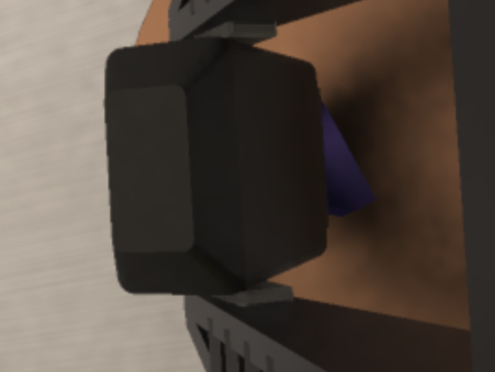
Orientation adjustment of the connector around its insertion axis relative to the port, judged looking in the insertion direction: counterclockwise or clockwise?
counterclockwise
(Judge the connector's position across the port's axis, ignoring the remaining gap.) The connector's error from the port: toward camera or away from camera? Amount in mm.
Away from camera, 0.9 mm.
